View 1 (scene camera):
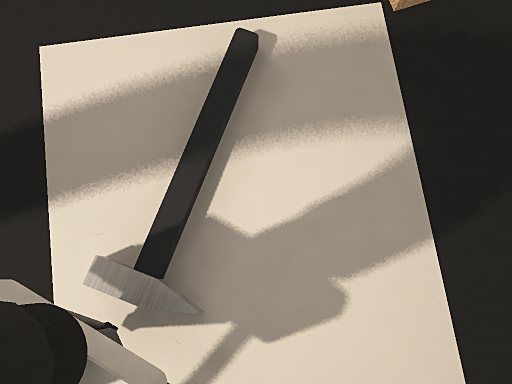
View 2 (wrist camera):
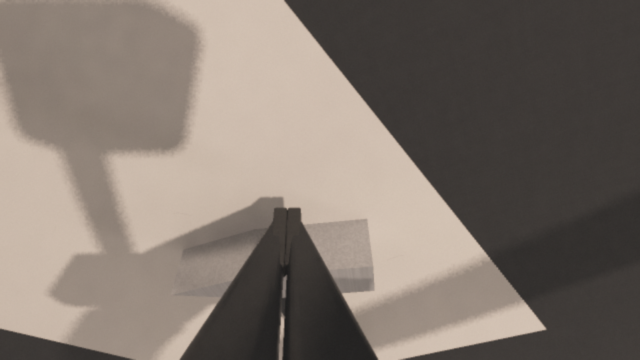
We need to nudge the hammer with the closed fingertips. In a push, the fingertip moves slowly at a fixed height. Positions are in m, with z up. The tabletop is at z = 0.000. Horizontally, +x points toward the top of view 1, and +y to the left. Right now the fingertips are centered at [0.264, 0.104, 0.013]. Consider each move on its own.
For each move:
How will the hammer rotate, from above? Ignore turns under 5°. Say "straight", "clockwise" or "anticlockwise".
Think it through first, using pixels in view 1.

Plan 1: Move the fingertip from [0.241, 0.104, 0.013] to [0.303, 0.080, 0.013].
Center of mass: [147, 266]
Path: [108, 361] to [142, 279]
Looking along the push, its line passes 0.001 m right of the center of mass.
That leaves almost no lever to turn it.
Answer: straight

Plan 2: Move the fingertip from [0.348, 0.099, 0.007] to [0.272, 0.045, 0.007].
Center of mass: [147, 266]
Path: [124, 225] to [186, 319]
Looking along the push, its line passes 0.003 m left of the center of mass.
The fingertip meets that side 34° from head-on, so it slides along it, and the force ends up left of the center of mass.
That turns it clockwise.
Answer: clockwise

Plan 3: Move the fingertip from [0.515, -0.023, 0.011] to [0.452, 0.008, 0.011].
Center of mass: [147, 266]
Path: [268, 40] to [233, 106]
Looking along the push, its line passes 0.001 m left of the center of mass.
That leaves almost no lever to turn it.
Answer: straight
